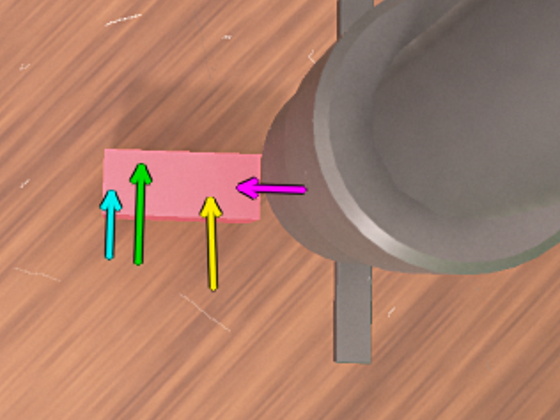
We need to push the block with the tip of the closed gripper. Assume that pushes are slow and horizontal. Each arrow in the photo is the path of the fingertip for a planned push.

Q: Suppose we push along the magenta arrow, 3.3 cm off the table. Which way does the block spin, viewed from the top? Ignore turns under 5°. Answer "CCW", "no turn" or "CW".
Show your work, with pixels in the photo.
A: The push goes from [303, 189] to [240, 187].
In the photo, it goes mostly left.
The center of mass is at [178, 187].
The push's line passes through the center of mass.
Pushing left, through the center of mass, slides it with almost no turn.
Answer: no turn
